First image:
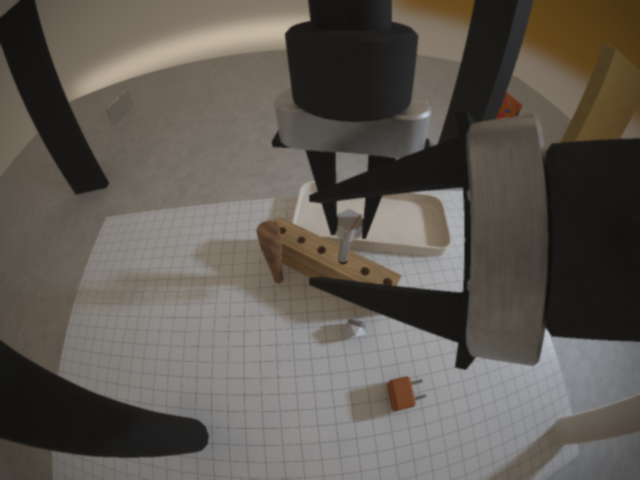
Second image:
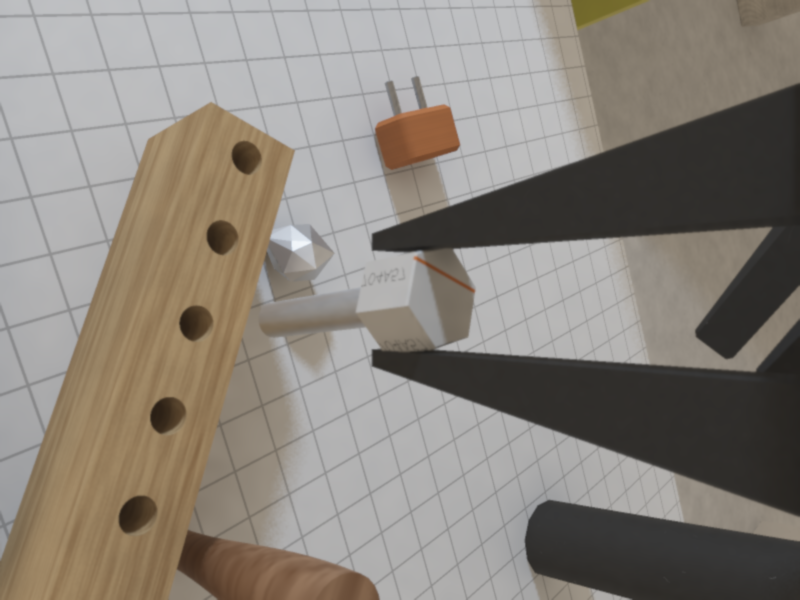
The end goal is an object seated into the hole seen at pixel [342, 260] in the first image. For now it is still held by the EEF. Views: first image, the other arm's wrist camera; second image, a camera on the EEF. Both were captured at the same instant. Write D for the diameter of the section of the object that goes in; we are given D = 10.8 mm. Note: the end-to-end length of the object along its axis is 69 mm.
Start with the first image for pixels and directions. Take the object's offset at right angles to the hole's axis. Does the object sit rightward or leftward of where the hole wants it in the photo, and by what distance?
Leftward, 1 mm
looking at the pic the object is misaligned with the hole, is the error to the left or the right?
to the left
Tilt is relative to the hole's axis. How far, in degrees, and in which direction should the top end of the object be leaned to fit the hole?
2° to the left
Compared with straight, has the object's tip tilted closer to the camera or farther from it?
Farther from the camera.
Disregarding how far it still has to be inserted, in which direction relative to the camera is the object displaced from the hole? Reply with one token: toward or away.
toward
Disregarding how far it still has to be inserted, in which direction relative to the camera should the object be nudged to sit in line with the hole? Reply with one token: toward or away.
away
